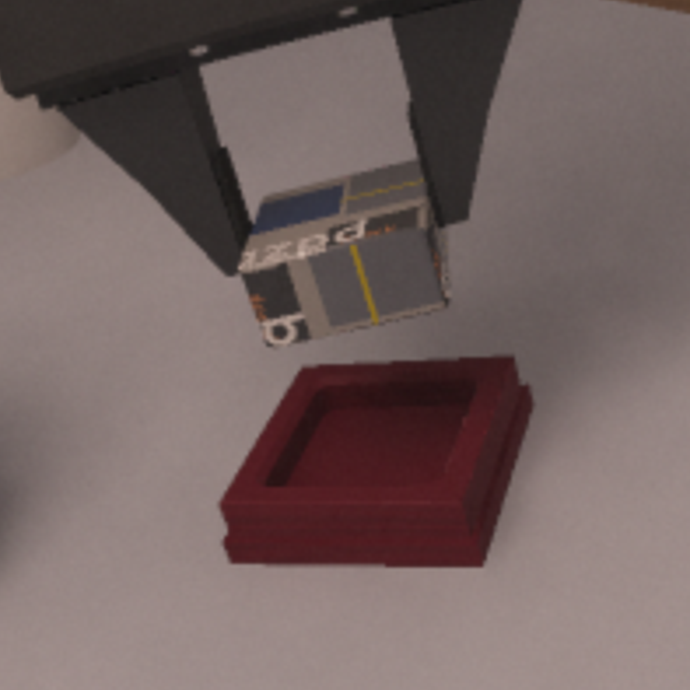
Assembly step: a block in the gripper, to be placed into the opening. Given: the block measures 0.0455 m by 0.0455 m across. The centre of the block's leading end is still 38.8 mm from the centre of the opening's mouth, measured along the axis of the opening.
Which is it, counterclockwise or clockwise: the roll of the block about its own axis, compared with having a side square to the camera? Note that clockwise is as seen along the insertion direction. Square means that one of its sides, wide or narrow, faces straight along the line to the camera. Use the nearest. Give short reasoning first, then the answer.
Across its lower end, its midline runs from (278, 307) to (446, 268)
Square to the camera, that would run from (278, 314) to (445, 261)
So it's rolled about 10° clockwise
Answer: Clockwise

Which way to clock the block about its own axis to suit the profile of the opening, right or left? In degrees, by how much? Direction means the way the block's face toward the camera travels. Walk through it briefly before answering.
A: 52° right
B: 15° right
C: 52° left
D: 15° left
Across its lower end, its midline runs from (278, 307) to (446, 268)
Matched to the opening, that would run from (283, 296) to (444, 278)
So it's rolled about 15° right
Answer: D

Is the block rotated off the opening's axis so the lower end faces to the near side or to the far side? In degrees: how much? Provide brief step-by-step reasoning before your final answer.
If it were straight, the block would be seen about 65° from end-on
It's seen about 66° from end-on
Its top leans 66 - 65 = 1° to the far side, so its lower end points to the near side
Answer: 1° to the near side
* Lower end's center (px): (361, 287)
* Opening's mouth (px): (371, 426)
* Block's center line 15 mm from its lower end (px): (345, 234)
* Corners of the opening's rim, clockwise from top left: (318, 379), (478, 372), (436, 480), (258, 482)
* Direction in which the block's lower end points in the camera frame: [0.18, 0.87, 0.45]
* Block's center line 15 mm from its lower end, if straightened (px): (347, 234)
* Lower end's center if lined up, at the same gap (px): (334, 297)
